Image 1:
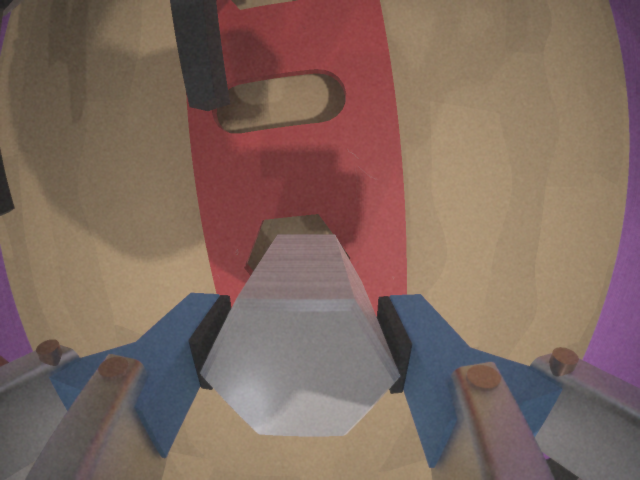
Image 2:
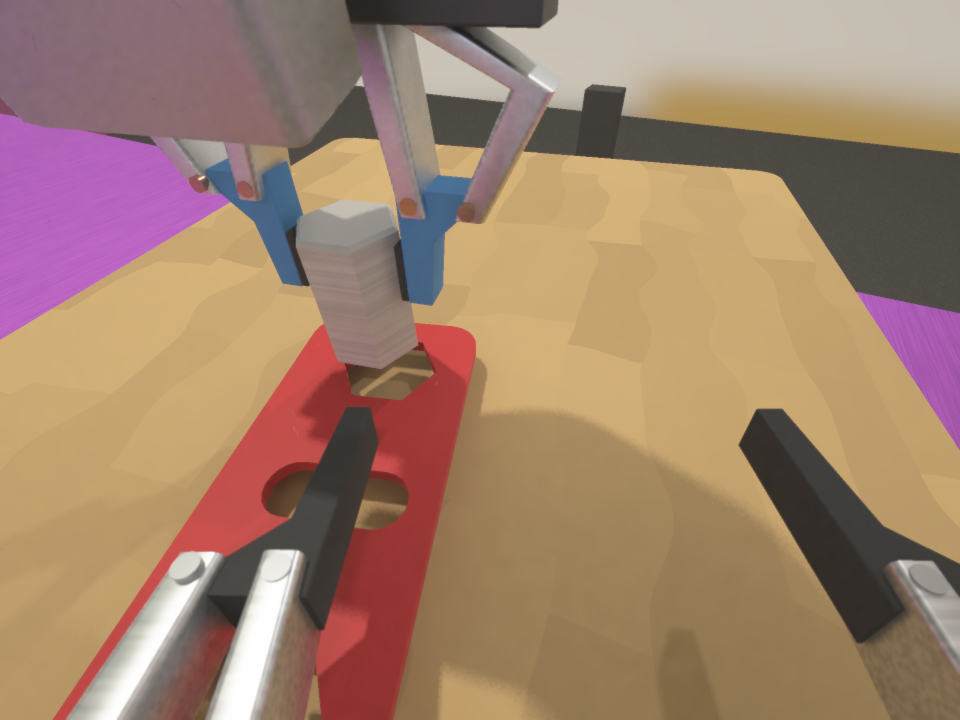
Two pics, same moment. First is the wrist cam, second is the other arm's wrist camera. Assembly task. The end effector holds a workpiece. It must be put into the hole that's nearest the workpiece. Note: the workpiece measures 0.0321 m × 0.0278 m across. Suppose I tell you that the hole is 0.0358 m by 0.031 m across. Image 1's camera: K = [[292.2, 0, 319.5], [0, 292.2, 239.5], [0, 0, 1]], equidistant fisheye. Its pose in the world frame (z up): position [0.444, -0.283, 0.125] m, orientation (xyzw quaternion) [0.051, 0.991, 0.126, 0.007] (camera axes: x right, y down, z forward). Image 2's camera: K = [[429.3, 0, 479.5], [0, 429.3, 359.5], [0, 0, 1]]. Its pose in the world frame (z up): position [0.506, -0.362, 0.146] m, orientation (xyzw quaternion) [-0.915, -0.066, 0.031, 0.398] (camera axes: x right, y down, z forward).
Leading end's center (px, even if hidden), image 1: (306, 280)
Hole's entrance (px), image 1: (296, 263)
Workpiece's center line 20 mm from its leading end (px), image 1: (304, 310)
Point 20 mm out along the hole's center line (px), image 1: (290, 288)
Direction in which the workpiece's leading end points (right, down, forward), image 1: [-0.01, -0.21, 0.98]
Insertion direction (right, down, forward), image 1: [0.00, -0.25, 0.97]
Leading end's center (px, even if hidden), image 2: (377, 340)
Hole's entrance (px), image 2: (389, 367)
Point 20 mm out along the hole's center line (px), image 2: (381, 325)
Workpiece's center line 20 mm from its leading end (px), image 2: (365, 296)
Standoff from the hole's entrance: 11 mm
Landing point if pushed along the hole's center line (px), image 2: (381, 362)
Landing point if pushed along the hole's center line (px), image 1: (308, 267)

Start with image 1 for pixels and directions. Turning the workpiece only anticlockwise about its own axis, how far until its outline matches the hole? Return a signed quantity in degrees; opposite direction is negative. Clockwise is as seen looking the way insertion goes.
+6

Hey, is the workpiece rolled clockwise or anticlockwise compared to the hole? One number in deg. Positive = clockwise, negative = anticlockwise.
+6

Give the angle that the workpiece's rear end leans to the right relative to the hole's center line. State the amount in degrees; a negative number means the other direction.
0

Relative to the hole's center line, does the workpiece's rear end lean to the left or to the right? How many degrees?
0°

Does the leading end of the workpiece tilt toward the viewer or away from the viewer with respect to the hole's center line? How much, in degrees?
2° away

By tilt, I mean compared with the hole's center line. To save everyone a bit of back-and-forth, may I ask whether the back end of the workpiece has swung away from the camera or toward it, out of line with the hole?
Toward

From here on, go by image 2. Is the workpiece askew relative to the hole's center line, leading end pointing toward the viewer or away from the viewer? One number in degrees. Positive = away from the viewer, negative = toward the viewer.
+1
